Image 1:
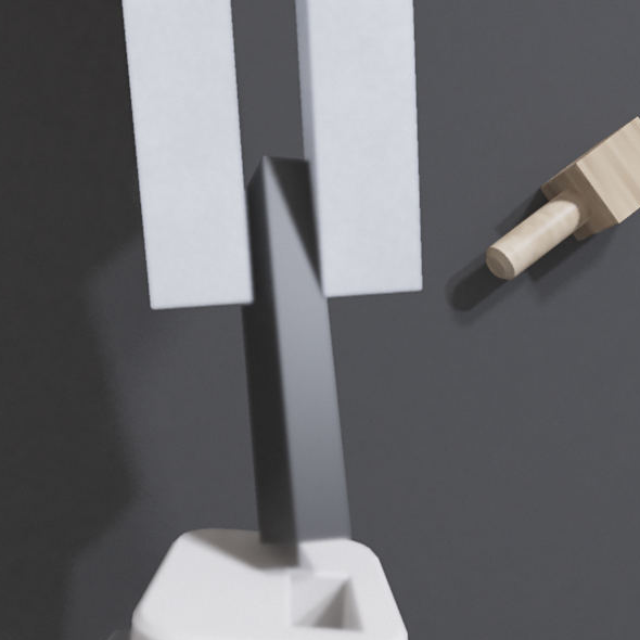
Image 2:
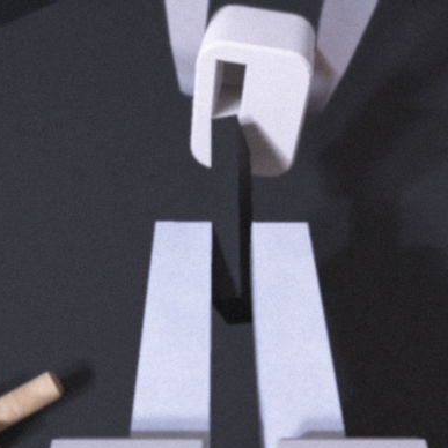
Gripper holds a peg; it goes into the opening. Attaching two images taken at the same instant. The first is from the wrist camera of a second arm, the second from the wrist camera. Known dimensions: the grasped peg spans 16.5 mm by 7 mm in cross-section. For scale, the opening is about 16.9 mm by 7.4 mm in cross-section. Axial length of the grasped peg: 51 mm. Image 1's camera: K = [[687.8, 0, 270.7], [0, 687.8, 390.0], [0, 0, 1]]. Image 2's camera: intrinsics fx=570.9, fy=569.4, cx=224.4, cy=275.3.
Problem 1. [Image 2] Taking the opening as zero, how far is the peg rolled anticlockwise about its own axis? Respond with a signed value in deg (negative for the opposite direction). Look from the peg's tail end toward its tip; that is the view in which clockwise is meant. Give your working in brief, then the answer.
Across its tip, its midline runs from (219, 138) to (244, 134)
Matched to the opening, that would run from (218, 135) to (244, 137)
So it's rolled about 19° anticlockwise
Answer: 19
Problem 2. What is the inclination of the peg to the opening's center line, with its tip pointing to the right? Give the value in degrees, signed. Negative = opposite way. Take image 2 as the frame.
-11
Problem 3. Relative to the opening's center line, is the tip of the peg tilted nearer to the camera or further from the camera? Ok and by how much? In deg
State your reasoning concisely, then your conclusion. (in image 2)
If it were straight, the peg would be seen about 35° from end-on
It's seen about 51° from end-on
Its tail end leans 51 - 35 = 16° further from the camera, so its tip points nearer to the camera
Answer: Nearer, 16 deg
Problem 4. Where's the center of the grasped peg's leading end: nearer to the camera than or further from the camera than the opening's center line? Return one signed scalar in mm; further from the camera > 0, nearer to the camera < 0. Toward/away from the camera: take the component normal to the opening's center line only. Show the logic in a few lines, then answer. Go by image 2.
Image 2: tip at (231, 136), opening at (228, 93)
Image 1: tip at (302, 541), opening at (321, 597)
Let g be the gap along the axis, d the offset away from image 2's camera, and s the offset to the right in image 2
s ≈ 3.3 mm
In image 2 it looks 10.6 mm out along the axis: 0.52 g + 0.86 d - 0.02 s = 10.6
In image 1 it looks 6.8 mm out along the axis: 0.93 g + 0.36 d + 0.01 s = 6.8
Solving: g = 3.2 mm, d = 10.4 mm
Answer: 10.4
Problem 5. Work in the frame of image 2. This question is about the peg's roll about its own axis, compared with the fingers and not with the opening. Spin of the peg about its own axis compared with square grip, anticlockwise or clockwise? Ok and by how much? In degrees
Anticlockwise, 15 deg
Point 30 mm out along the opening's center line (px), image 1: (341, 342)
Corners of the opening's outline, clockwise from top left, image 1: (290, 570), (347, 574), (360, 630), (289, 625)
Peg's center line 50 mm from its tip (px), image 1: (270, 194)
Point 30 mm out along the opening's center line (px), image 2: (211, 163)
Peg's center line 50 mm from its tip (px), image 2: (233, 307)
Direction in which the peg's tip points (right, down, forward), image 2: [0.00, -0.90, 0.43]
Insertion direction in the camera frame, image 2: [0.13, -0.74, 0.66]
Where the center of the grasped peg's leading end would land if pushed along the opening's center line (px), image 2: (233, 129)
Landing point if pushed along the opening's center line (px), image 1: (300, 565)
